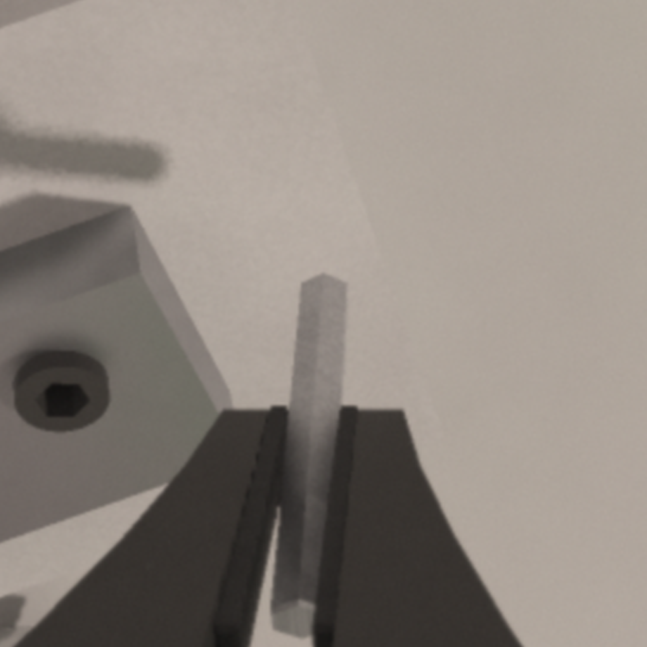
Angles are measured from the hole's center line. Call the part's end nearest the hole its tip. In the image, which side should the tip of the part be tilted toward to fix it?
Left

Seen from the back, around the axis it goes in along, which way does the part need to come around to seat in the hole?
Counterclockwise

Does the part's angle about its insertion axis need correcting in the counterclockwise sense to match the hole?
Yes.

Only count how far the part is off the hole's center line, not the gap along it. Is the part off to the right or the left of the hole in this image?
The right

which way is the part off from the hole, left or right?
right

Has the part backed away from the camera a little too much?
No
